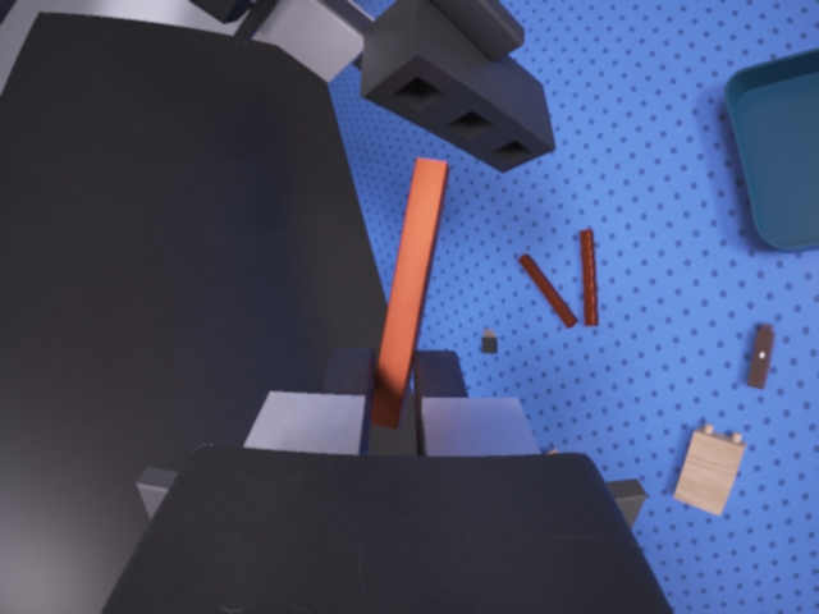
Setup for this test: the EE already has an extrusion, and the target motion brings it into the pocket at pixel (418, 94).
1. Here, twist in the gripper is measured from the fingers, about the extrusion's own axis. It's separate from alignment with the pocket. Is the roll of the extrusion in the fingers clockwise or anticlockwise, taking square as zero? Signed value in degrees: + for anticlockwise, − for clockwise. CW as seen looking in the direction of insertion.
12
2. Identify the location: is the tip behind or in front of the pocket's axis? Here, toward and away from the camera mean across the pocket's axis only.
Behind
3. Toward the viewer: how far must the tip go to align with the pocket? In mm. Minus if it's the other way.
18.8
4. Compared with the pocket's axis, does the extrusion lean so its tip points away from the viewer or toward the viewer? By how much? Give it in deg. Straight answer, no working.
18° toward
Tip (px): [433, 164]
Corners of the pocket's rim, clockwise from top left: [390, 96], [417, 76], [446, 93], [419, 111]
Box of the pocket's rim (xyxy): [390, 76, 446, 111]
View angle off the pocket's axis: 49°
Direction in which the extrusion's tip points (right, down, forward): [0.18, -0.98, -0.07]
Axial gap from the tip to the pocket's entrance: 13.0 mm
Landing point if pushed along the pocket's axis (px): [432, 131]
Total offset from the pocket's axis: 19.2 mm
